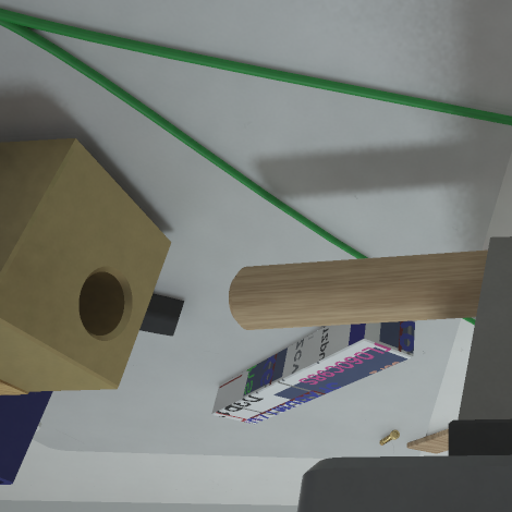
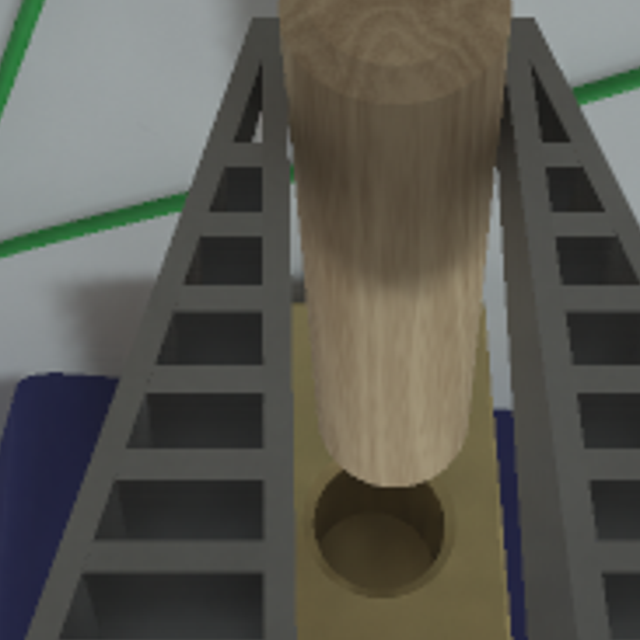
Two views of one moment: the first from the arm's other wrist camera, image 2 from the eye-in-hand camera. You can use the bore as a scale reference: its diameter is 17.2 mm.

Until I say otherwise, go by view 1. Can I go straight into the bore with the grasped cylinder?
Not yet. Swing the grasped cylinder's rear end 2 degrees to the far side, pivoting on its tip. Then slide it straight in.
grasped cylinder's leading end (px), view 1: [241, 298]
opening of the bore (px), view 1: [107, 303]
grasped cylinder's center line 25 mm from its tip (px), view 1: [332, 292]
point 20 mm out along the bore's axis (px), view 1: [179, 300]
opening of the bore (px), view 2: [379, 520]
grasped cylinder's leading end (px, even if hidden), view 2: [392, 419]
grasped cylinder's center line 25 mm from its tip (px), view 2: [393, 330]
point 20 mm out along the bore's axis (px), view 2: [385, 469]
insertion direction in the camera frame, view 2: [0.02, 0.56, 0.83]
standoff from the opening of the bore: 37 mm
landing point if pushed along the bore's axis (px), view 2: [380, 520]
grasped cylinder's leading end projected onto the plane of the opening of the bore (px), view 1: [107, 303]
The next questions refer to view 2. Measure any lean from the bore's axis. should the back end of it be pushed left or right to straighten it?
right
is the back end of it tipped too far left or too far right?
left
